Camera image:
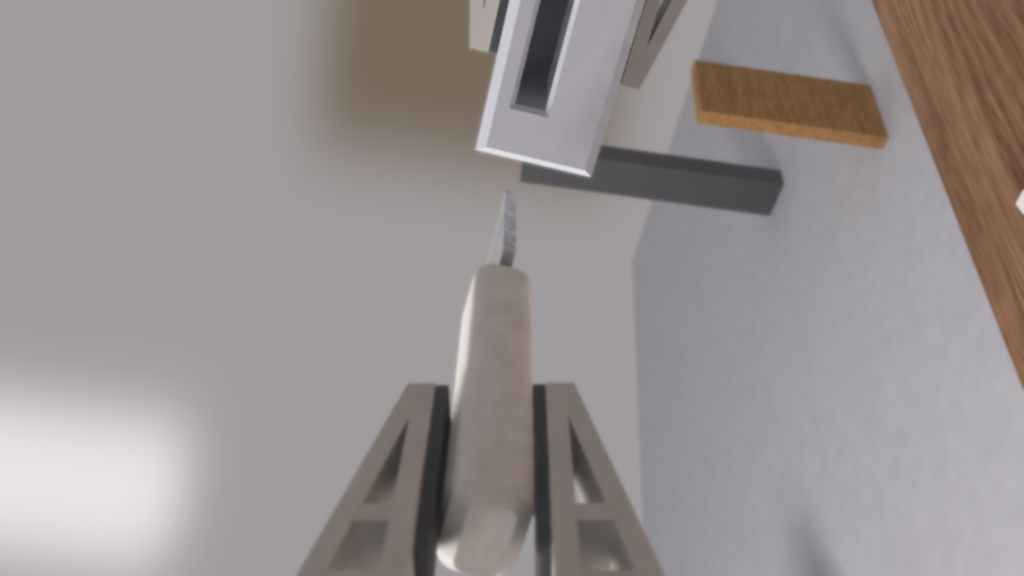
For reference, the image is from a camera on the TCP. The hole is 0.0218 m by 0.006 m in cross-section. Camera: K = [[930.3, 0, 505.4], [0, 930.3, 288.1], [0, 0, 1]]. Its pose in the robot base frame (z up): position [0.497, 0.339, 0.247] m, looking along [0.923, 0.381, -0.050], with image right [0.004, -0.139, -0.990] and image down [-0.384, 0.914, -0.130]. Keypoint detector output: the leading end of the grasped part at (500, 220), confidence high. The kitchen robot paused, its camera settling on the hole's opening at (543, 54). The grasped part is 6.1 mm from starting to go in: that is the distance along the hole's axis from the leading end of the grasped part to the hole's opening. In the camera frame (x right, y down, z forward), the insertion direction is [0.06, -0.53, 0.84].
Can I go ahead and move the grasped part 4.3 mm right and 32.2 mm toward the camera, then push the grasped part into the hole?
Not yet. Tilt the grasped part's back end 2° left and 4° away from the camera, pivoting on its leading end. Then make that move, and push it straight in.

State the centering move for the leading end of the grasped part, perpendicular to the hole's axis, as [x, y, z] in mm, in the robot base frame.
[-5.7, -31.8, -3.4]

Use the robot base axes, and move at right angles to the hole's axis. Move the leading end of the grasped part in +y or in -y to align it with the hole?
-y

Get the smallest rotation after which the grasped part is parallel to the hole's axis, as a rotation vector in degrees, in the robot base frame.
[0, 2, -4]

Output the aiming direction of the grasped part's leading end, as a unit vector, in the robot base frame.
[0.99, -0.10, 0.00]

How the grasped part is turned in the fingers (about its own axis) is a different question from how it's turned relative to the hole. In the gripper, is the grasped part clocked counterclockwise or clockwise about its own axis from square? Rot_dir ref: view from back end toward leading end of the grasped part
Clockwise

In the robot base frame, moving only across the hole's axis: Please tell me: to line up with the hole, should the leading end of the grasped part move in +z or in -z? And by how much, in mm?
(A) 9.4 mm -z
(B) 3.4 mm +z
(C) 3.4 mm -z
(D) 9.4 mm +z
C
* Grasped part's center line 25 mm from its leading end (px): (497, 278)
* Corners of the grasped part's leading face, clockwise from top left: (505, 190), (510, 191), (494, 249), (489, 247)
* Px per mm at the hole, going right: 5.4
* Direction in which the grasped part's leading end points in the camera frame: [0.01, -0.47, 0.88]
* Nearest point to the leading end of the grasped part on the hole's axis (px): (542, 65)
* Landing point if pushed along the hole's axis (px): (502, 206)
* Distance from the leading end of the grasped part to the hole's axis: 32.5 mm
